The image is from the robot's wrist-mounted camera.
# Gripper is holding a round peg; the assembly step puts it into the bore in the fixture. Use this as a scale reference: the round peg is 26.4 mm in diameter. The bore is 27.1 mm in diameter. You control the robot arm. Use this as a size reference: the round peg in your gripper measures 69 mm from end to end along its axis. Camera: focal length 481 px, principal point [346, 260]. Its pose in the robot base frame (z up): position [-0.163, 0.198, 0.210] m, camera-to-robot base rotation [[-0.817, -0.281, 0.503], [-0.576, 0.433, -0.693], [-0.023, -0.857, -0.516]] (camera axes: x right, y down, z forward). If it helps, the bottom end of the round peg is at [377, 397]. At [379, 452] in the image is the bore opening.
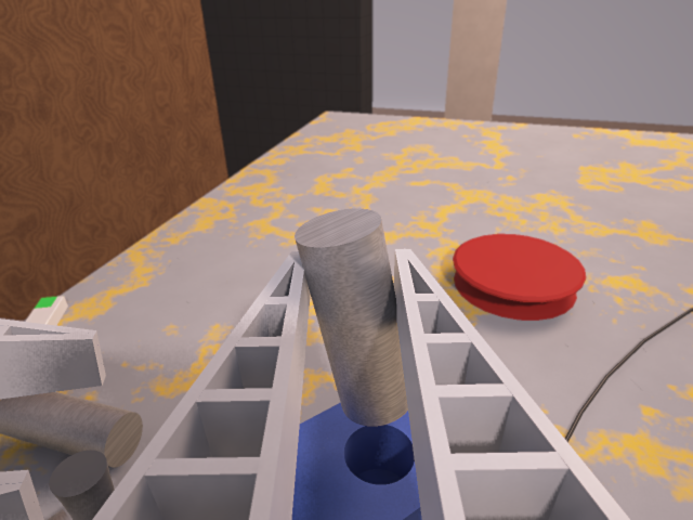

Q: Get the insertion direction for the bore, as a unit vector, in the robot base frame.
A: [0.00, 0.00, -1.00]

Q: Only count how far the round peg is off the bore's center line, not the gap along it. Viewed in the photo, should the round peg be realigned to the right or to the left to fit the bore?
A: Right

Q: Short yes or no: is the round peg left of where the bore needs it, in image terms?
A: Yes

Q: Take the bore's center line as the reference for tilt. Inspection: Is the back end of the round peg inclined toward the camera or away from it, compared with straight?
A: The back end is inclined 3° away from the camera.

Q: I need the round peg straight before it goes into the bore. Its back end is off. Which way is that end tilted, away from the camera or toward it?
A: Away from the camera.

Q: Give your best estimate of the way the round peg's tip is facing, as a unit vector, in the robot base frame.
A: [-0.18, -0.05, -0.98]

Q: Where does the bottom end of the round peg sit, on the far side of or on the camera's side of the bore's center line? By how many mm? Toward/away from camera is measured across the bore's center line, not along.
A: Far side, 4.0 mm

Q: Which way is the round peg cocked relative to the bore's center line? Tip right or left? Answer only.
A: Right

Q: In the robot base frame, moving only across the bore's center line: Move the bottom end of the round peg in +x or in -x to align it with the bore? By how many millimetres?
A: -x, 3.0 mm
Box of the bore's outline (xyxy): [344, 423, 415, 484]
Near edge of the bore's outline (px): [378, 484]
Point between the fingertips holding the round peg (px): [351, 272]
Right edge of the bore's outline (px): [415, 454]
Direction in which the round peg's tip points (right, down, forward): [0.20, 0.87, 0.45]

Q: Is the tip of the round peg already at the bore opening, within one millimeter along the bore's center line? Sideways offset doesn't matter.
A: No
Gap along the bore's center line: 24.9 mm
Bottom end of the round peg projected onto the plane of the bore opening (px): [376, 443]
